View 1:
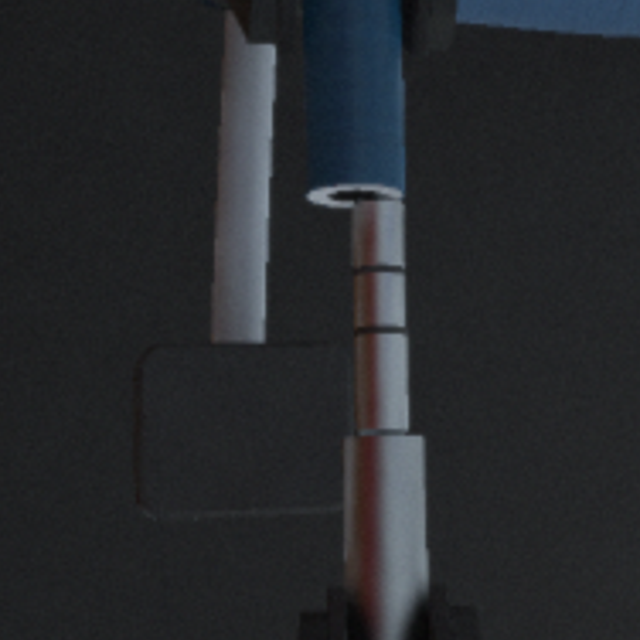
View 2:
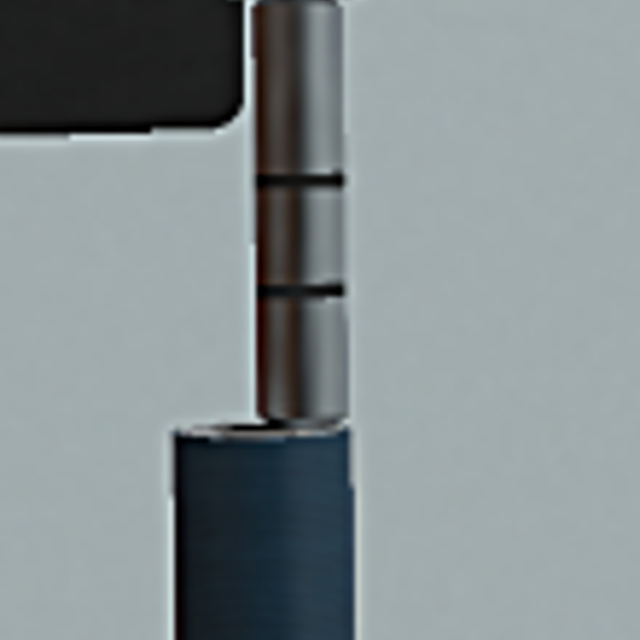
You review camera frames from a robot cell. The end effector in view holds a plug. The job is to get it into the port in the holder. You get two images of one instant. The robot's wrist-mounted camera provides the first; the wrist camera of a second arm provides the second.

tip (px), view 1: (377,198)
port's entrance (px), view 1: (355,195)
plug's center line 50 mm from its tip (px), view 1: (386,604)
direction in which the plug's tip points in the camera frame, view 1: [-0.03, -0.99, 0.13]
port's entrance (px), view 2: (262,429)
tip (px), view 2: (303,427)
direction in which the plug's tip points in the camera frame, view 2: [0.02, 1.00, -0.01]
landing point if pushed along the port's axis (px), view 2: (303,429)
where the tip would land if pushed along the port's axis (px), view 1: (377,197)
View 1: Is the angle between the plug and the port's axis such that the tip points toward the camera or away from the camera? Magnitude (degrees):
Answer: 0°
